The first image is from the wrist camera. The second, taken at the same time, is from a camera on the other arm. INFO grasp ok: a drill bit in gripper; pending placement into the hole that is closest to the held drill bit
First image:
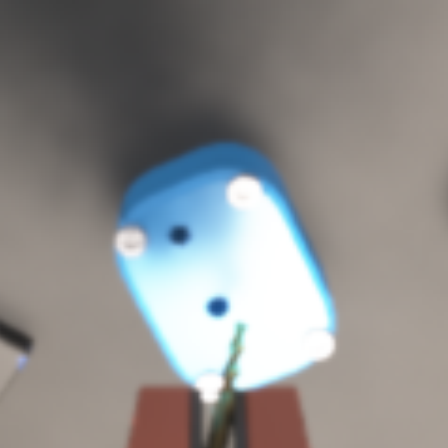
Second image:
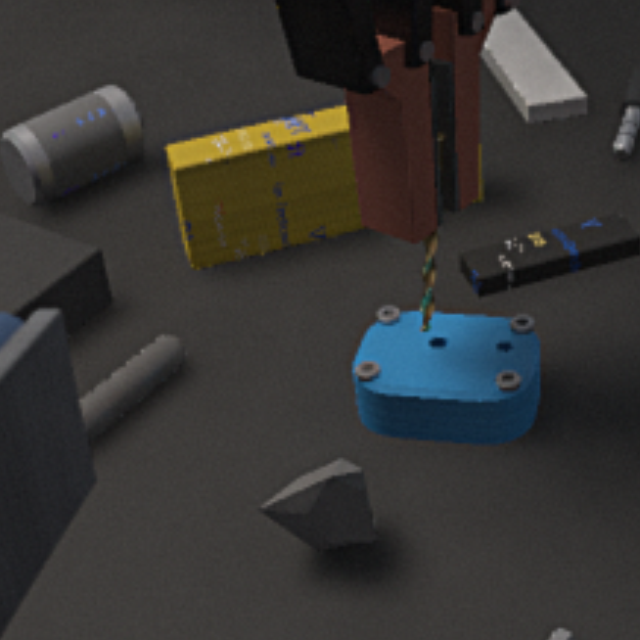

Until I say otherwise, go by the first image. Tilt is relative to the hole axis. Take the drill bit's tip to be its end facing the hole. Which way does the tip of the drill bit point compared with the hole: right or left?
Right
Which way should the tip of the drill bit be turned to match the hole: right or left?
Left
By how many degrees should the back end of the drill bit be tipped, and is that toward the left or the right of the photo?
7.1°, toward the right.
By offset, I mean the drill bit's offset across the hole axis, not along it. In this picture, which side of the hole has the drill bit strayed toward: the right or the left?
It has strayed toward the right.
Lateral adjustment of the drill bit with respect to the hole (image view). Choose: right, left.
Left
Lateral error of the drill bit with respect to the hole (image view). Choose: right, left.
Right
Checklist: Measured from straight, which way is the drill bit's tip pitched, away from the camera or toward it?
The tip is pitched 2.8° away from the camera.
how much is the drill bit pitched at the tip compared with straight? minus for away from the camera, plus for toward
-2.8°
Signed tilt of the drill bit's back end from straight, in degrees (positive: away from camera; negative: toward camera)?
-2.8°
